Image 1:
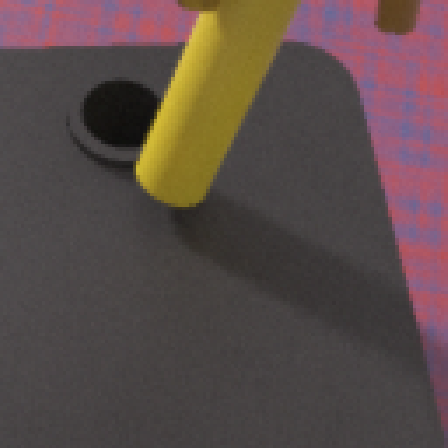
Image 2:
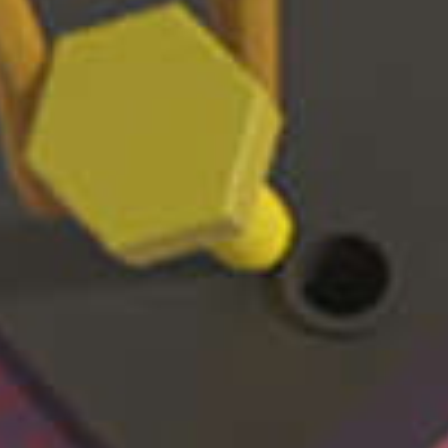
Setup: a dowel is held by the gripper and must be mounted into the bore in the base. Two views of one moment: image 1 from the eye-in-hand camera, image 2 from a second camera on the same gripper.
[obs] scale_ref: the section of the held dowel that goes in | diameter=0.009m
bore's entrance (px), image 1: (124, 113)
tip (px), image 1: (172, 178)
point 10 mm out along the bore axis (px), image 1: (127, 62)
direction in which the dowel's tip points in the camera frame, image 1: [-0.40, 0.55, 0.74]
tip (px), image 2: (249, 230)
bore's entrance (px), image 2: (343, 274)
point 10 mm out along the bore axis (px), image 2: (340, 234)
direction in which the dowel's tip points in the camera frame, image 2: [0.14, -0.01, 0.99]
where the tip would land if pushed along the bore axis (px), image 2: (250, 236)
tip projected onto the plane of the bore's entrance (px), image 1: (171, 185)

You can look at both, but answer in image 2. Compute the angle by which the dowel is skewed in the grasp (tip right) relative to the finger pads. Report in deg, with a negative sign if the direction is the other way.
21

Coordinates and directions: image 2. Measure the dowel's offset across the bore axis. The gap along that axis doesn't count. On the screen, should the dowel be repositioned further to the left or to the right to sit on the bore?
It should be repositioned further to the right.

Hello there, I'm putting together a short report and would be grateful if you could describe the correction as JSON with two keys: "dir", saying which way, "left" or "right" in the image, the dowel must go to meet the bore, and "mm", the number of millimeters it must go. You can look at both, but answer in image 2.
{"dir": "right", "mm": 9.8}

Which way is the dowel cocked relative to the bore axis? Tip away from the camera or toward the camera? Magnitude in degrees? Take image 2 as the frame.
away, 17 degrees

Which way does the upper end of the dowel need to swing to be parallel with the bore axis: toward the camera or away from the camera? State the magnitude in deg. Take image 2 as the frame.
away, 17 degrees

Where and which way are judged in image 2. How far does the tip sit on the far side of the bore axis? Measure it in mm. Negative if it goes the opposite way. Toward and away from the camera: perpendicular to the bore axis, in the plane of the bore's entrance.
6.3

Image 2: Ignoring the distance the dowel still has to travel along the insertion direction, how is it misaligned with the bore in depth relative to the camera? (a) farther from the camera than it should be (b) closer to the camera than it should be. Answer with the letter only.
a

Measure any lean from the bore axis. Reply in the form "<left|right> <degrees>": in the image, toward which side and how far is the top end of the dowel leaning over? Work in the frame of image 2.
left 7

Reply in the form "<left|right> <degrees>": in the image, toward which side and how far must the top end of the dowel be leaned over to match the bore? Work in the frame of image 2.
right 7
